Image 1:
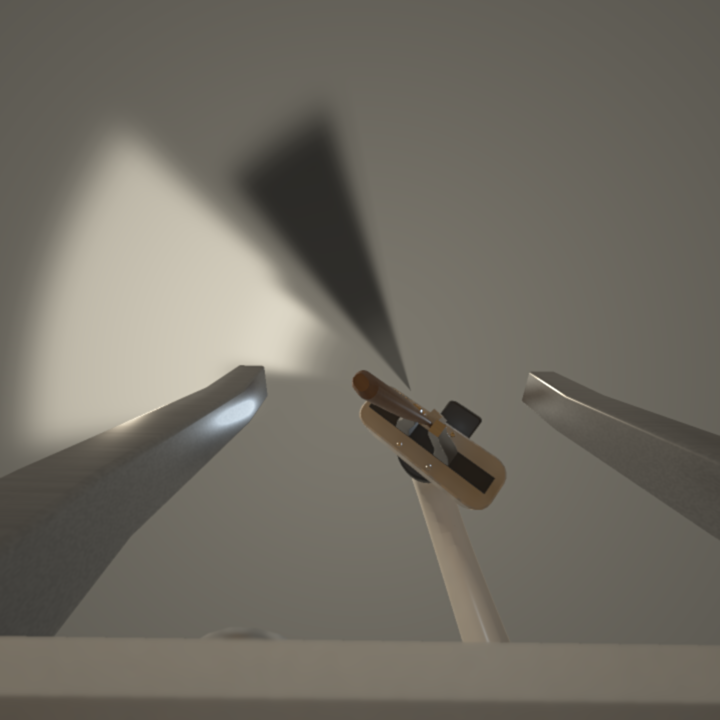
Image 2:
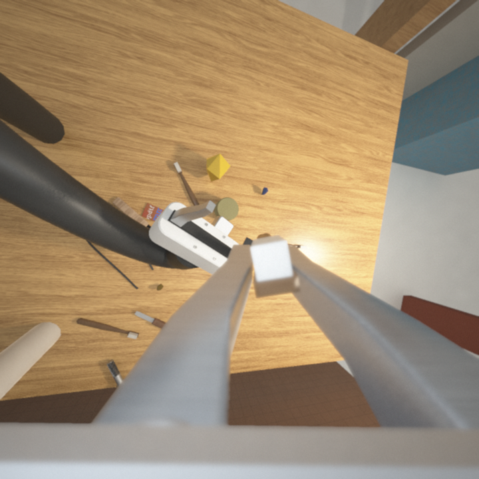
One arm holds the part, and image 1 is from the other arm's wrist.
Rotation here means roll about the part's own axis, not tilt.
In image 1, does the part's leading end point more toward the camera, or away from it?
Toward
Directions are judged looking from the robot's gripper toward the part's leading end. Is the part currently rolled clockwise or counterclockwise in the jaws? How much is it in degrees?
13° counterclockwise
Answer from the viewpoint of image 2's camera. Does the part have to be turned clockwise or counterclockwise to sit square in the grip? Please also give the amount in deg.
13° clockwise
